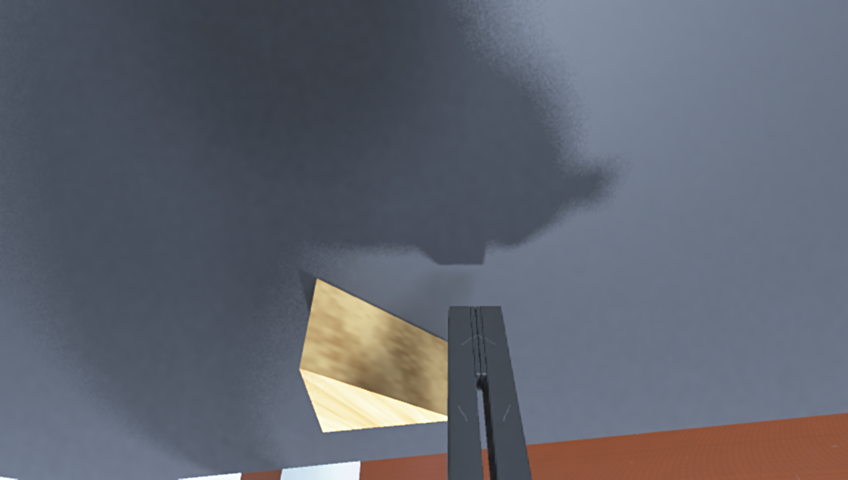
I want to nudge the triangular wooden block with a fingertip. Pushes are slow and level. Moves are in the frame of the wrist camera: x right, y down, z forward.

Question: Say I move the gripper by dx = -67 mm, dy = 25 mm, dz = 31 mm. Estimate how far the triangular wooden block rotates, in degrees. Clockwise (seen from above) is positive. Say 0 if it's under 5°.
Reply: -49

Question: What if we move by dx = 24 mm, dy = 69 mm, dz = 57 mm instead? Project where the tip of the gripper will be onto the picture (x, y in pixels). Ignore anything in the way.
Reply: (511, 447)

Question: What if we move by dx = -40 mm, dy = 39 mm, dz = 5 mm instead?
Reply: (345, 438)
